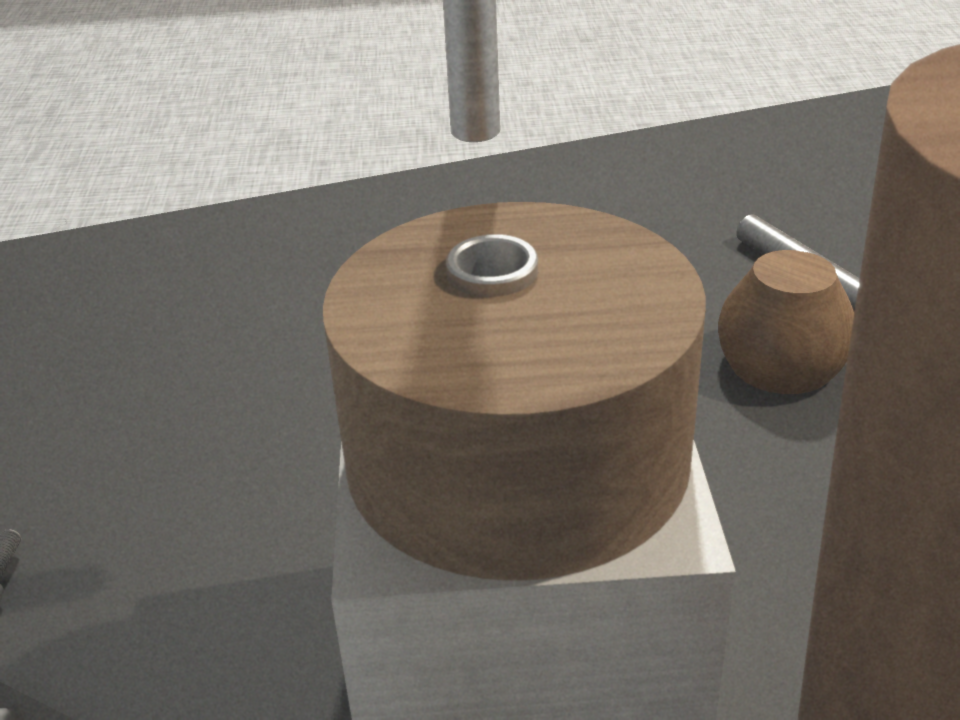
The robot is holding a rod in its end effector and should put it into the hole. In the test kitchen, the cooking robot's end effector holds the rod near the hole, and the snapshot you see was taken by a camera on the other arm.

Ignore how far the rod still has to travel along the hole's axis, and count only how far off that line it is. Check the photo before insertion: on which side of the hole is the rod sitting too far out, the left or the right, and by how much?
The left, 2 mm

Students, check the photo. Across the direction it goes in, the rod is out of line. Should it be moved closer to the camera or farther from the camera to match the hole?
Closer

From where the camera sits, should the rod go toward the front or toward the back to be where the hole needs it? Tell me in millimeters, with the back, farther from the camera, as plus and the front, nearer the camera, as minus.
-35 mm
